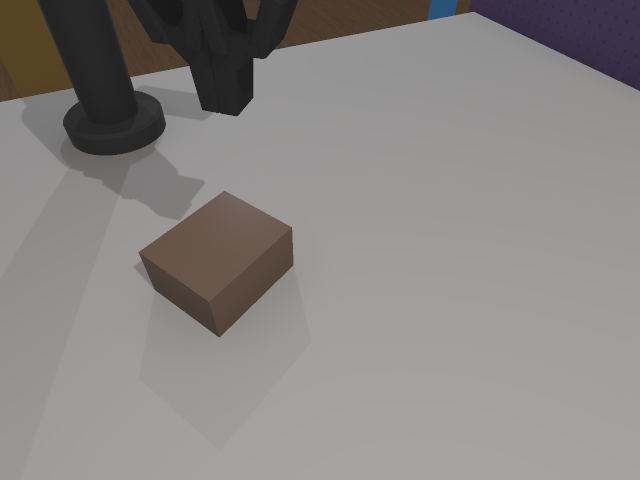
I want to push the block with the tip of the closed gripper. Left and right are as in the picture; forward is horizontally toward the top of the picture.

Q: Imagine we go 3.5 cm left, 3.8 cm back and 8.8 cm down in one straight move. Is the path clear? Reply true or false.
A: true
